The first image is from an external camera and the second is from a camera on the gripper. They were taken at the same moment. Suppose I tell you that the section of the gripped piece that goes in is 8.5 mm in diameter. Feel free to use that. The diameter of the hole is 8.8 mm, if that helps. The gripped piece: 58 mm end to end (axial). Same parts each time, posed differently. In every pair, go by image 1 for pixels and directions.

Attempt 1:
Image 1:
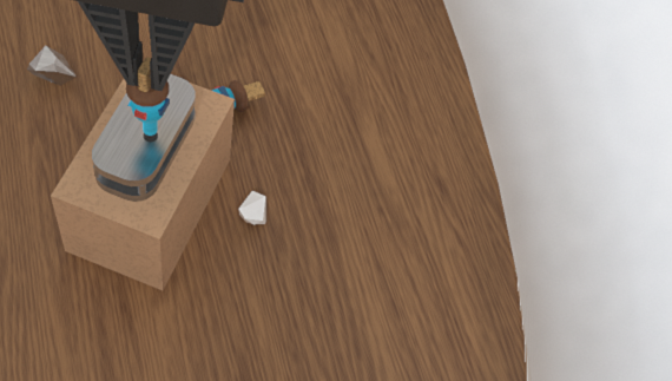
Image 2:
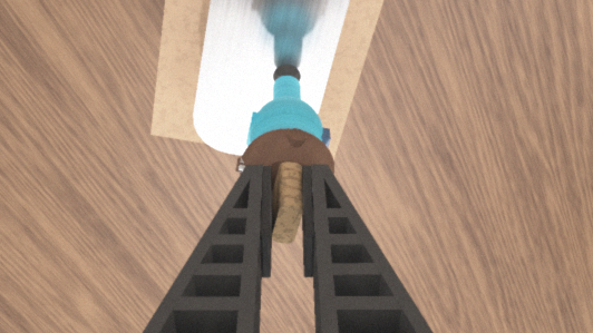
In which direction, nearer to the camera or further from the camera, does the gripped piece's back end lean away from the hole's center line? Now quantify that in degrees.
0°
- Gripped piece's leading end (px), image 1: (150, 129)
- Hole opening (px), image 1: (150, 135)

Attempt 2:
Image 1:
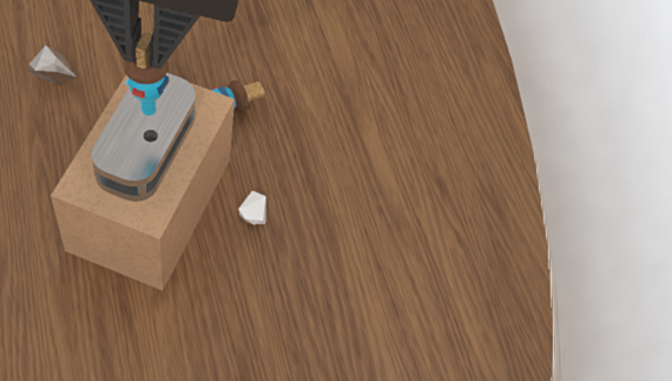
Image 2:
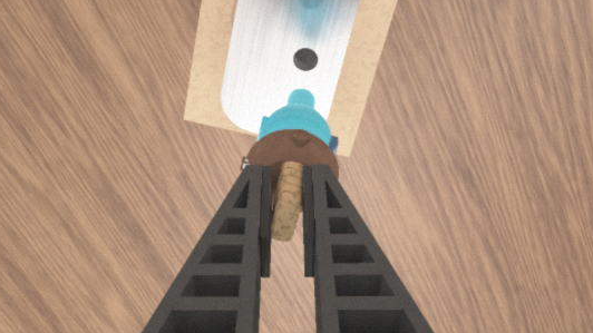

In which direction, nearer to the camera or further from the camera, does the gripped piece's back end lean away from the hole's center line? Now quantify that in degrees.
0°
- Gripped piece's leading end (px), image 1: (148, 109)
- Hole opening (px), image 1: (150, 135)

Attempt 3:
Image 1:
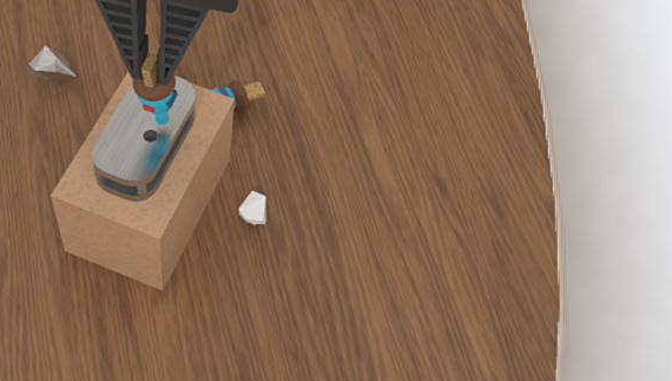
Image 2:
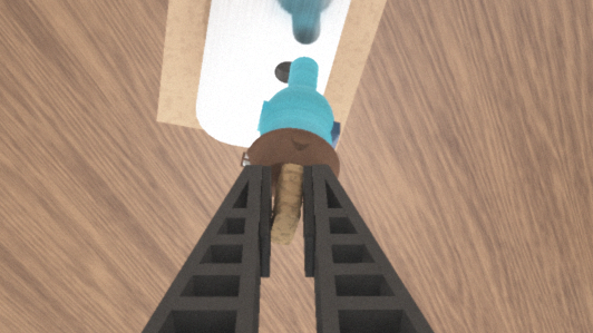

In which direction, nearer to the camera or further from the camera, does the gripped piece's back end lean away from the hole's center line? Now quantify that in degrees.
5° nearer
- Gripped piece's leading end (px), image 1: (162, 119)
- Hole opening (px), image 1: (150, 135)

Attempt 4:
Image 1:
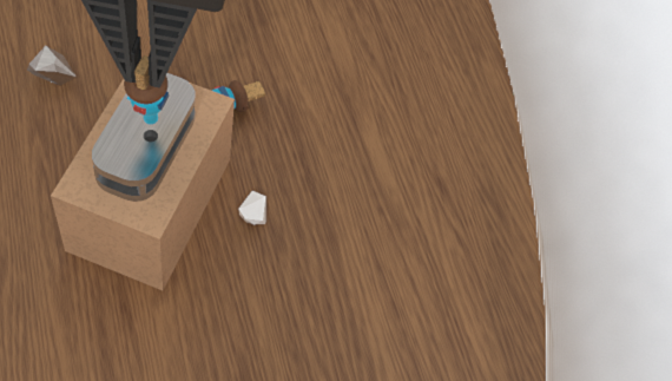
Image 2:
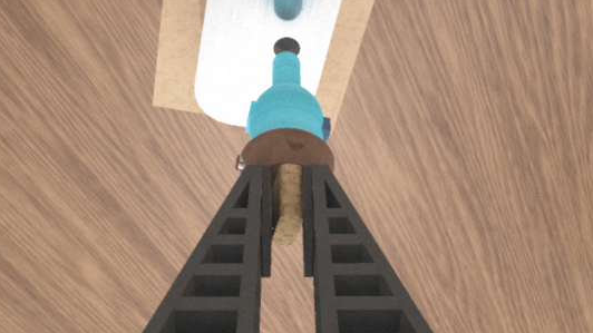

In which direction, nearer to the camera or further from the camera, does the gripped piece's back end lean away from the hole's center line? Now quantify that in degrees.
8° nearer
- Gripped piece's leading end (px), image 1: (150, 118)
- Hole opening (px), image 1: (150, 135)
